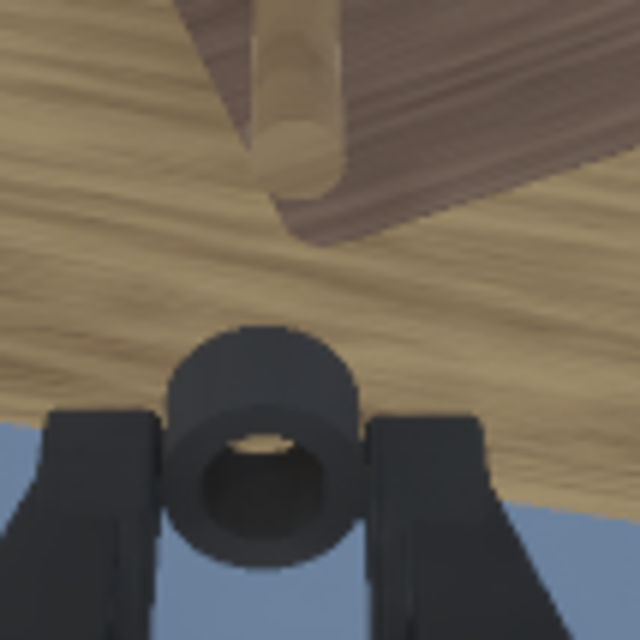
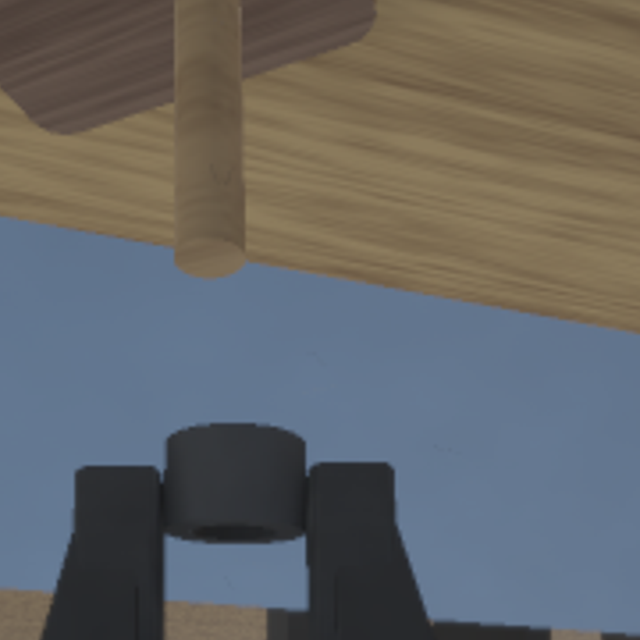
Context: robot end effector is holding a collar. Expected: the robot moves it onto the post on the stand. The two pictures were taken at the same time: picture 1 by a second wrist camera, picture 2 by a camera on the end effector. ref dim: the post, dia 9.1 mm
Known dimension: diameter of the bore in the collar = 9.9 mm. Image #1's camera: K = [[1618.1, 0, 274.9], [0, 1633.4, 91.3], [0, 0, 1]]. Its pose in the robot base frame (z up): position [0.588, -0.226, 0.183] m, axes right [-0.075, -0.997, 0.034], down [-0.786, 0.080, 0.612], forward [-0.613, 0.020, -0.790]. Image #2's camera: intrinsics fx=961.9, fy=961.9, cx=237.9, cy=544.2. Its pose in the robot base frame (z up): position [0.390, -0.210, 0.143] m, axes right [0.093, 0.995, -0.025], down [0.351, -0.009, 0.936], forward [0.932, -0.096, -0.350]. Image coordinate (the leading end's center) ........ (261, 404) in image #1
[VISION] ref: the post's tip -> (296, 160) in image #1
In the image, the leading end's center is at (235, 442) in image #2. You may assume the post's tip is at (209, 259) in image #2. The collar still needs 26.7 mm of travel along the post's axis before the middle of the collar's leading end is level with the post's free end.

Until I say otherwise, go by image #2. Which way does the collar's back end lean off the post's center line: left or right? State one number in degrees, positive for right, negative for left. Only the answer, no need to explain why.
-2
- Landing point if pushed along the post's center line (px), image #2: (232, 234)
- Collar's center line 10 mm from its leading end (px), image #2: (234, 529)
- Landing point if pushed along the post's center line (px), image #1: (265, 208)
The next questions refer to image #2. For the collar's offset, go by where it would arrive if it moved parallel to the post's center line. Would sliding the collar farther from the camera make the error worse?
No
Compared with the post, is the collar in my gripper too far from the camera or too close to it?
It's too close to the camera.
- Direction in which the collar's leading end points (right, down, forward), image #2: [0.01, -0.99, 0.16]
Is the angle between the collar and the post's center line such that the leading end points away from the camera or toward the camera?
Toward
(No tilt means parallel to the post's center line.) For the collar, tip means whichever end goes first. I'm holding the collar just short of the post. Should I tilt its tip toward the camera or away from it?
Away from the camera.
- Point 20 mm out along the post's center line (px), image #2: (211, 406)
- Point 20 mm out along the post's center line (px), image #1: (298, 298)
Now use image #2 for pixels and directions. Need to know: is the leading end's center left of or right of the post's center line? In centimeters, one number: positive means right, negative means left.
+0.28
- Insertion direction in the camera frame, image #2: [-0.02, -0.97, 0.26]
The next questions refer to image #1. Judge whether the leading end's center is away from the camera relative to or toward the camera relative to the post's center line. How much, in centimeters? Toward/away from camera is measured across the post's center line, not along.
0.55 cm away
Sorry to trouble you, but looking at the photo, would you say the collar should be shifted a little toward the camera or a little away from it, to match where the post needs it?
toward
